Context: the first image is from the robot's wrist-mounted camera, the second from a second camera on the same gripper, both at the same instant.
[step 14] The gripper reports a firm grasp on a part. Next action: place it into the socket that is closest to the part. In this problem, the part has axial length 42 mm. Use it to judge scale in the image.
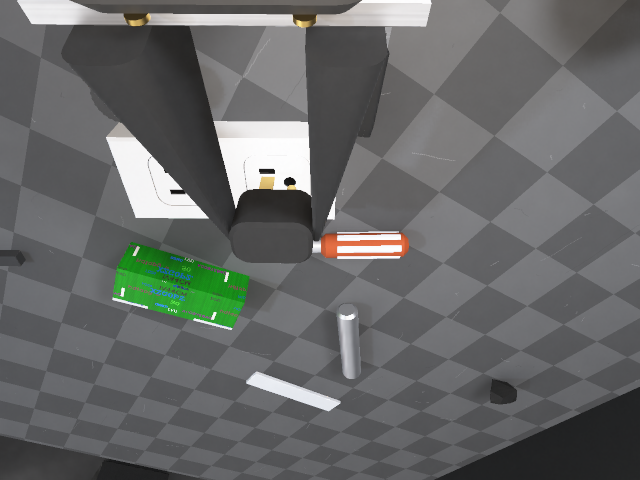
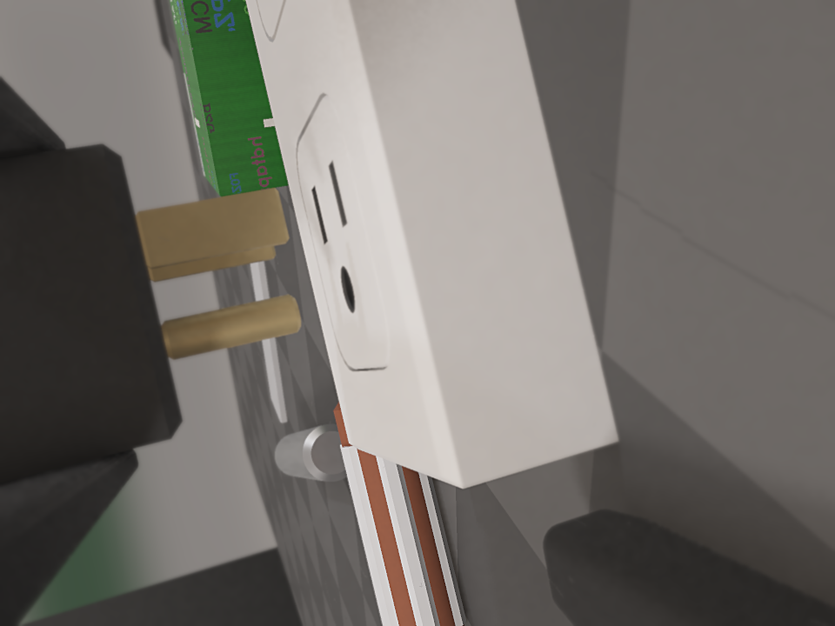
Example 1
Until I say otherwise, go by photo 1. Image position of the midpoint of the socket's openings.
[278, 182]

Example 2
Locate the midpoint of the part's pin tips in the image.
[279, 188]

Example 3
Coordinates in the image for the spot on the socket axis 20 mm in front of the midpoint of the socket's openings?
[274, 205]

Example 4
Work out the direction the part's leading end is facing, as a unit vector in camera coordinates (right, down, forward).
[0.01, -0.66, 0.76]

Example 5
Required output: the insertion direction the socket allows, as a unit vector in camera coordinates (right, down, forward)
[0.01, -0.66, 0.76]

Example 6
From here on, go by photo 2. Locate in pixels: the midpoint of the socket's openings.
[337, 244]

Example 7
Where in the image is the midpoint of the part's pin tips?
[286, 266]

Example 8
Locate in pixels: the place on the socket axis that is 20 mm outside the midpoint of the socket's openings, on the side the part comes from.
[176, 276]

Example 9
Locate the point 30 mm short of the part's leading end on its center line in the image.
[23, 318]

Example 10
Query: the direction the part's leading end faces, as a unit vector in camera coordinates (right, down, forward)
[0.93, -0.22, 0.30]

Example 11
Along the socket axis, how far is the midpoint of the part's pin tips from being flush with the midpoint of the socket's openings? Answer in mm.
7.1 mm

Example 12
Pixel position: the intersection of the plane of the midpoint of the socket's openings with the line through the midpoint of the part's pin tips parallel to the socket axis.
[341, 254]

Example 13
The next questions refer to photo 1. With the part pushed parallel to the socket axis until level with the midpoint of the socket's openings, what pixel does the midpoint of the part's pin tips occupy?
[281, 180]
